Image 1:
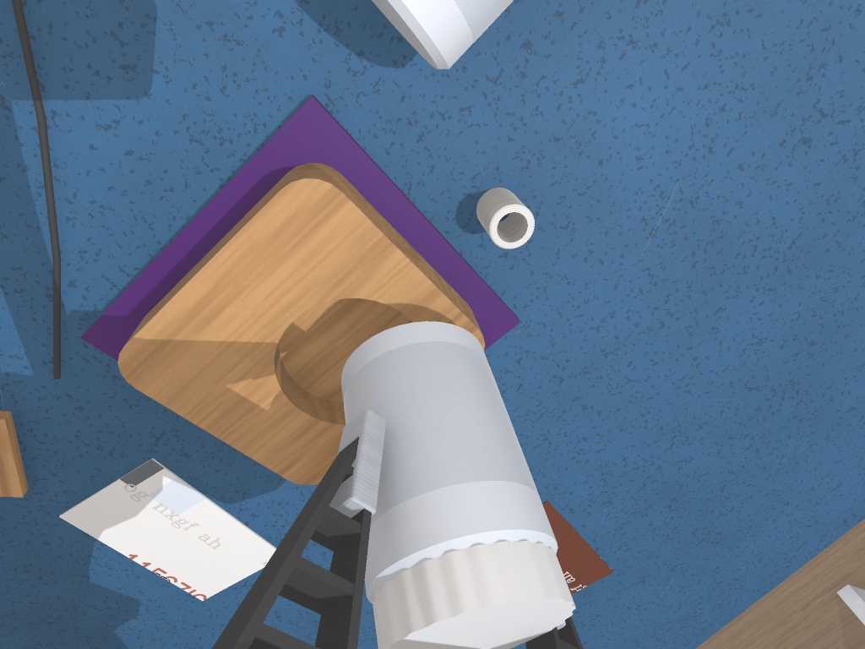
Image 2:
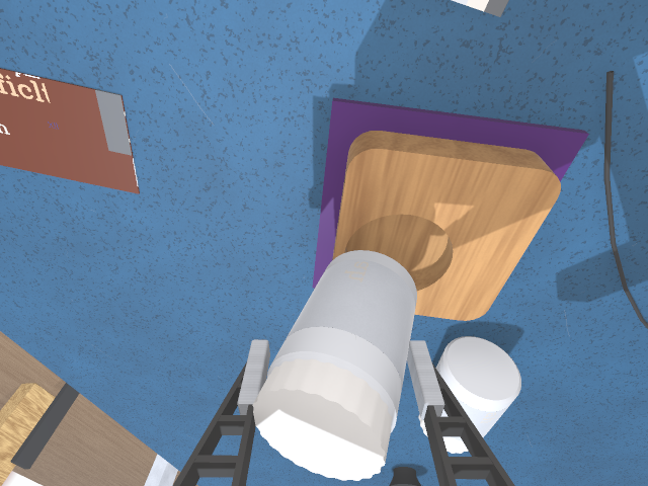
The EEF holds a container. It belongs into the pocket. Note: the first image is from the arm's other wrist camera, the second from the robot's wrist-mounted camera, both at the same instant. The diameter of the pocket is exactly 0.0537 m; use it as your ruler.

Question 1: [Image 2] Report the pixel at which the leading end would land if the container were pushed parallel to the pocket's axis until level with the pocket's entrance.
(369, 278)
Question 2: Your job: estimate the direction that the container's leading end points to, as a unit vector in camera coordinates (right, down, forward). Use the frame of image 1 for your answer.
[-0.21, -0.70, 0.68]
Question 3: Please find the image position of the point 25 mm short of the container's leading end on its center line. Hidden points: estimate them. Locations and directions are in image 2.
(357, 321)
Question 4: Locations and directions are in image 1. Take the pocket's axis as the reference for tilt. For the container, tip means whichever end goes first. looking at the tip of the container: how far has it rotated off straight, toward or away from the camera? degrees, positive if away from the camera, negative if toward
-15°
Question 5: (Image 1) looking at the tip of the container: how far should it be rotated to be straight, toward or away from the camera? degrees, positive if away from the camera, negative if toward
+15°
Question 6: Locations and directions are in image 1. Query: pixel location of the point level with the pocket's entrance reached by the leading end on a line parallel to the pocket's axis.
(410, 356)
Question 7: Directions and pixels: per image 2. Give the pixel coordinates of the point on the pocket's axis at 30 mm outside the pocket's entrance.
(402, 303)
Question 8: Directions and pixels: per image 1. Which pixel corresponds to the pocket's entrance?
(353, 366)
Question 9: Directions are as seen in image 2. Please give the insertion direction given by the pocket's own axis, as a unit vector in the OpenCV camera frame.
[0.09, -0.63, 0.77]
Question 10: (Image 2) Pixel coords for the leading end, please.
(369, 288)
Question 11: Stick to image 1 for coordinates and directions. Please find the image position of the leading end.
(413, 369)
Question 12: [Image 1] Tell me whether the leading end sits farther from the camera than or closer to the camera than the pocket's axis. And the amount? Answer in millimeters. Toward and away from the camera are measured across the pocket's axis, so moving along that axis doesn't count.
1 mm closer
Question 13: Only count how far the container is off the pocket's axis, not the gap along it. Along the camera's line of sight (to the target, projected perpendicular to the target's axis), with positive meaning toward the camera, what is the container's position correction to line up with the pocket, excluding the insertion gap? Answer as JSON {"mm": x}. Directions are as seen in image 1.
{"mm": -1}
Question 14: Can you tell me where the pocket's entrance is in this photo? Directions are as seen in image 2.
(397, 258)
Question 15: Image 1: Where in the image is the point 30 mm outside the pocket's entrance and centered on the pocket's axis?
(354, 423)
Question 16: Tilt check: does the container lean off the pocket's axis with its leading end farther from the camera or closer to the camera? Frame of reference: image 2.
Farther
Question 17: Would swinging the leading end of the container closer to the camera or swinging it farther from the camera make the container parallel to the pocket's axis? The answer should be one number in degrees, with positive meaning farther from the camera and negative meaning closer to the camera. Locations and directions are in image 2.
-10
